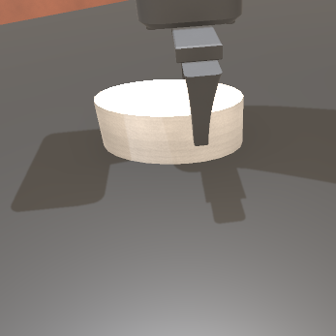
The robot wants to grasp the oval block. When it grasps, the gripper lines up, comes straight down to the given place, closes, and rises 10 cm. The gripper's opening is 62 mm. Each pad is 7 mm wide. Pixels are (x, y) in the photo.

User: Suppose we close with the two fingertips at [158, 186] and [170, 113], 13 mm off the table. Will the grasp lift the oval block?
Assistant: No.
